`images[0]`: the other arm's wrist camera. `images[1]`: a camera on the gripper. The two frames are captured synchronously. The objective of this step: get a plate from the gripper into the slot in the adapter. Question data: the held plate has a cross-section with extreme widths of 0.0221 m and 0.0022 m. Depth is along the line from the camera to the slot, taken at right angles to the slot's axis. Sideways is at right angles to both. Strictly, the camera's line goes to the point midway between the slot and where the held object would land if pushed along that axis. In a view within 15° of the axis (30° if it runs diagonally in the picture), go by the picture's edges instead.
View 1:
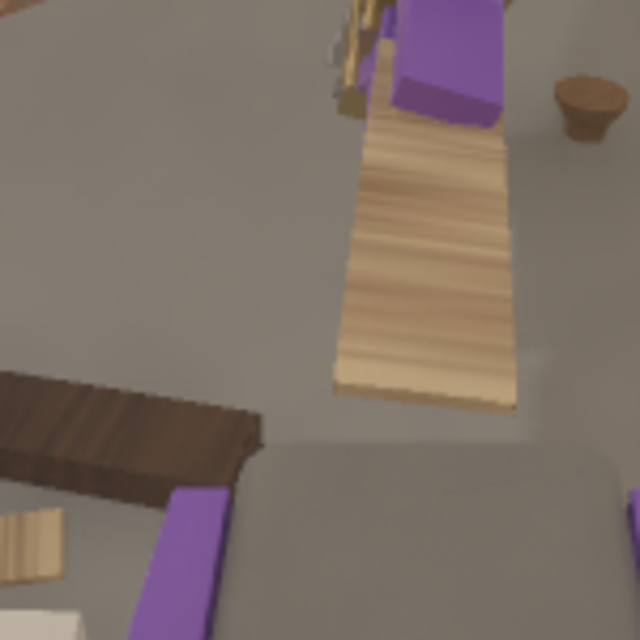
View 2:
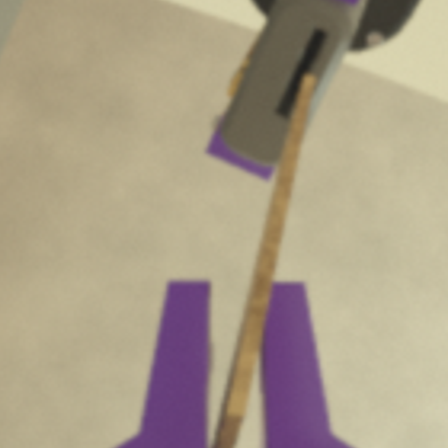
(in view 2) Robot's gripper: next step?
Tilt the plate's rear end 4° to the left, pivoting on its tip. Turn it 8° clockwise, as seen from its rear end. Move the plate 3.3 mm to the left and 5.3 mm toward the viewer. Then guide it straight in.
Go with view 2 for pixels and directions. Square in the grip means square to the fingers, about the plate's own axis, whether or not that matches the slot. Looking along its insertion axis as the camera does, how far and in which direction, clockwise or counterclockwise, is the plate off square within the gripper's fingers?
It's 12° clockwise off square in the fingers.
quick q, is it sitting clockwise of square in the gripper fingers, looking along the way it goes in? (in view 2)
yes
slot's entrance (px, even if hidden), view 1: (469,476)
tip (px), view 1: (424,399)
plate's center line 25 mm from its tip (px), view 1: (429,278)
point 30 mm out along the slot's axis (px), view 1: (464,332)
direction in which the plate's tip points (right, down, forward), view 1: [0.02, 0.75, -0.67]
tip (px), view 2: (297,120)
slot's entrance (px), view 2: (299,75)
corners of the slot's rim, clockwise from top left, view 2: (314,28), (327,34), (286,119), (273,114)
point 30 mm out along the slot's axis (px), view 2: (272,136)
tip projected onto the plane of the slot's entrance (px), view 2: (305,100)
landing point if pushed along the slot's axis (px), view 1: (424,453)
